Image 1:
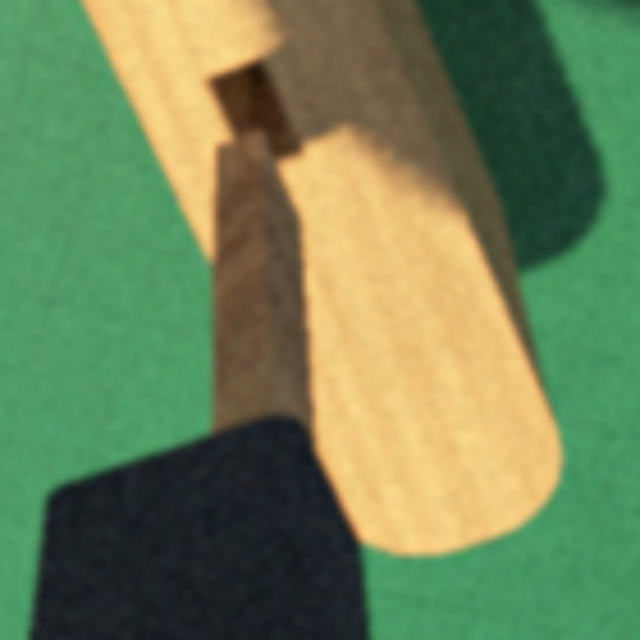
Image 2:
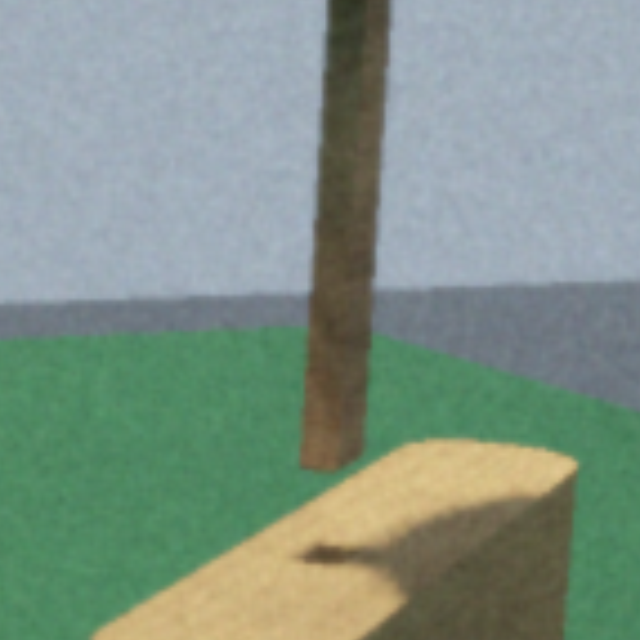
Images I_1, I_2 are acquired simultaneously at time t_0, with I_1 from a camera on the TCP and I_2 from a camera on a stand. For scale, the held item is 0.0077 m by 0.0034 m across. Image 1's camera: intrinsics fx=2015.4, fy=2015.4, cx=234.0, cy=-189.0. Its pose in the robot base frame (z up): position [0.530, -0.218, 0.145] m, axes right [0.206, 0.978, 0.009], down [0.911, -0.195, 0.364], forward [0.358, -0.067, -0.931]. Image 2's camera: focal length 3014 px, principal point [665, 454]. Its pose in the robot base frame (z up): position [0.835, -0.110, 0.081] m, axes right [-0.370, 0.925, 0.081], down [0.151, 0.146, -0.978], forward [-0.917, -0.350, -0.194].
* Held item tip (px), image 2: [331, 464]

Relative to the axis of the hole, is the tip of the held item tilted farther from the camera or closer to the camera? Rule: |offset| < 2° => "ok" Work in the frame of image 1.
ok
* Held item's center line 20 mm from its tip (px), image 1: [263, 358]
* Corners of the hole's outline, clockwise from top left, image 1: [206, 80], [261, 60], [304, 155], [250, 174]

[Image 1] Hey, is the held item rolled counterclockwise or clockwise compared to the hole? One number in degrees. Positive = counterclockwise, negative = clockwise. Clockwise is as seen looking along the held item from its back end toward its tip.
0.0
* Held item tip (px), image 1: [258, 180]
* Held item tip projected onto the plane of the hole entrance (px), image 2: [326, 553]
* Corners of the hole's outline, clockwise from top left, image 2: [289, 559], [319, 540], [364, 545], [335, 565]
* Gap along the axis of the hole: 8 mm
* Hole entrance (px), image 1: [256, 118]
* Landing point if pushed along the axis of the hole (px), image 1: [256, 120]
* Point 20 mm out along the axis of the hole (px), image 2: [341, 330]
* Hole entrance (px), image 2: [327, 552]
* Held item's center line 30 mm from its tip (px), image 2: [352, 124]
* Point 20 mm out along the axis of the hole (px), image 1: [261, 279]

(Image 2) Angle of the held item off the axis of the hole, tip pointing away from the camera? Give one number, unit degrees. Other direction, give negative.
-0.4

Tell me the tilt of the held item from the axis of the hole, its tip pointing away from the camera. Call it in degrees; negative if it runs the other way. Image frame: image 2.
-0.4

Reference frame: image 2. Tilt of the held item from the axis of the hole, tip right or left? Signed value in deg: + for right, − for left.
0.0
